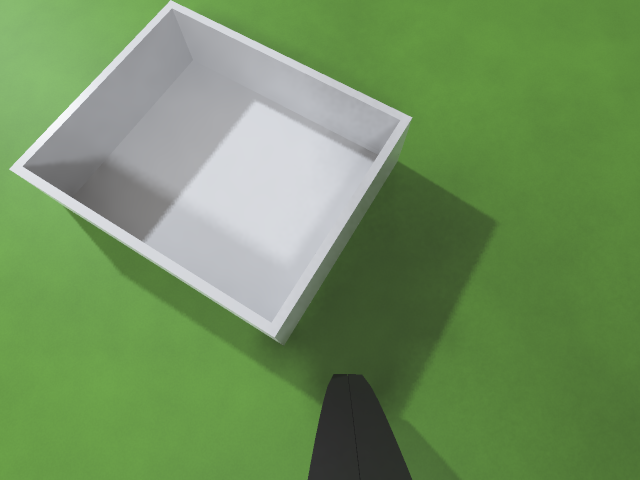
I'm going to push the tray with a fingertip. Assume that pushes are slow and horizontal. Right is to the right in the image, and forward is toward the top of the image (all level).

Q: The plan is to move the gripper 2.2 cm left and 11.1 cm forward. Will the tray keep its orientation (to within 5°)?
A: No.
